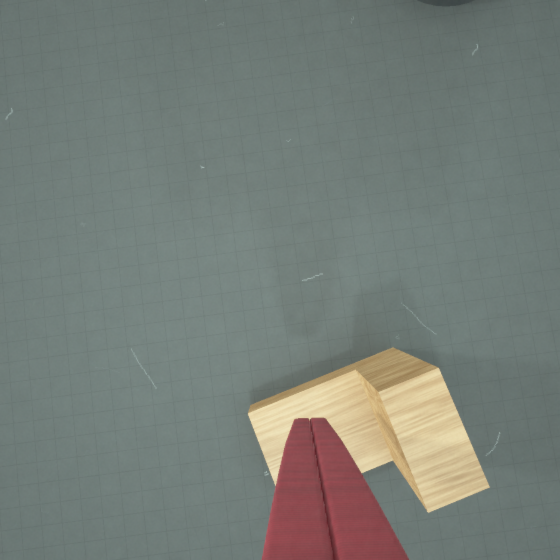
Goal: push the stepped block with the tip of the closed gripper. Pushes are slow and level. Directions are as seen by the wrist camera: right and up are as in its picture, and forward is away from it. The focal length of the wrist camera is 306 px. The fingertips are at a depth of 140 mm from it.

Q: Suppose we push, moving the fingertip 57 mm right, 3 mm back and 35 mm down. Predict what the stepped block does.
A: It slides, and turns counterclockwise by about 15° (seen from above).

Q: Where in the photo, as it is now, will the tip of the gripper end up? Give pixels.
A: [437, 505]

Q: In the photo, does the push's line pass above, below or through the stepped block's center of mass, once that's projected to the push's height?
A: Below it

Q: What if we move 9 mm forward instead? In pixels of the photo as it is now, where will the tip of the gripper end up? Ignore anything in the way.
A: [308, 415]

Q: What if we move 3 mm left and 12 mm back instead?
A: [305, 437]

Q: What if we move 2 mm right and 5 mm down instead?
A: [314, 434]

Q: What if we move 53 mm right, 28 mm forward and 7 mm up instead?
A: [402, 386]

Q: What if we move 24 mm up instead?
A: [309, 371]

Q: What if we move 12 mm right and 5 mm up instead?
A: [335, 413]

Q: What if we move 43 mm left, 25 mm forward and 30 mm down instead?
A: [225, 457]
